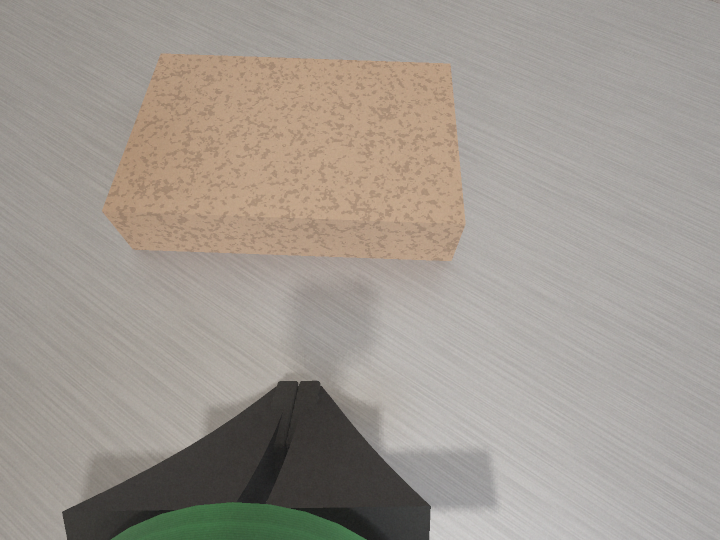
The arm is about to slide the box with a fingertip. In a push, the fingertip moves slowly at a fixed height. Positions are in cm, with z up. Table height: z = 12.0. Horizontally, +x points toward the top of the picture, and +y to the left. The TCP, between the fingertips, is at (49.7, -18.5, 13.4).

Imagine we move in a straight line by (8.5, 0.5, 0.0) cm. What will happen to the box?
It slides along with almost no turn.
